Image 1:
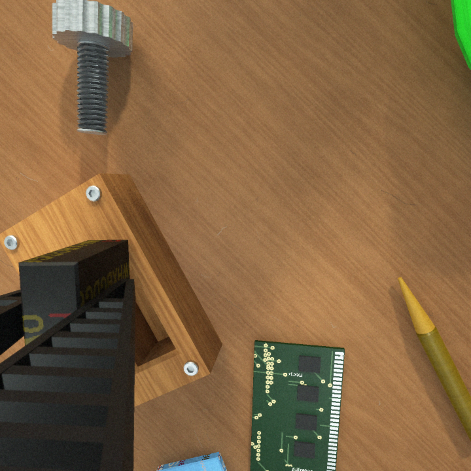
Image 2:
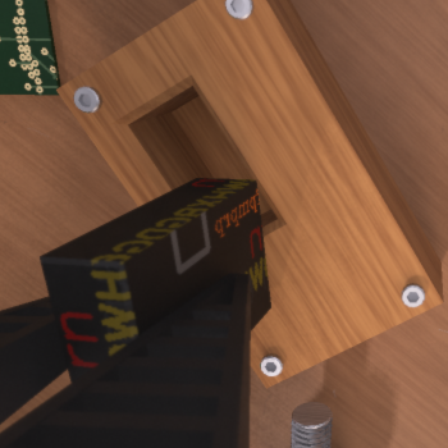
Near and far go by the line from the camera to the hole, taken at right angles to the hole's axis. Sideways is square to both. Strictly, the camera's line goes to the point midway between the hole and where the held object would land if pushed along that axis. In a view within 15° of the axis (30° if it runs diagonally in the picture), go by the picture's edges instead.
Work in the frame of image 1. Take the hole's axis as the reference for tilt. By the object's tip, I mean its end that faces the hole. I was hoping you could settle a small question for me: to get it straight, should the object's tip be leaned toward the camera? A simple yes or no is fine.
Yes

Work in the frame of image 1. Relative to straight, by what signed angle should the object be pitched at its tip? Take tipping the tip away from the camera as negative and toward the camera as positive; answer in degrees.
+9°

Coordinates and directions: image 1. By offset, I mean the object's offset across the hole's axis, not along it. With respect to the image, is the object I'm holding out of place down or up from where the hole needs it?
up

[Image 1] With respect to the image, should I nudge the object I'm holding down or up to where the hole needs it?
down

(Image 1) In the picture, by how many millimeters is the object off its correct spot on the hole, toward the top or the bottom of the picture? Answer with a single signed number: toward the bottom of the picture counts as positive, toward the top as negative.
-17.5 mm

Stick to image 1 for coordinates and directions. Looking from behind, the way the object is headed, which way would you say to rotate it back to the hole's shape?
Counterclockwise.

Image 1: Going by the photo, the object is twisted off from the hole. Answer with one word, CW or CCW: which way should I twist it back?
CCW

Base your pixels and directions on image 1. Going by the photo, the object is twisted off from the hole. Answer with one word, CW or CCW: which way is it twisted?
CW
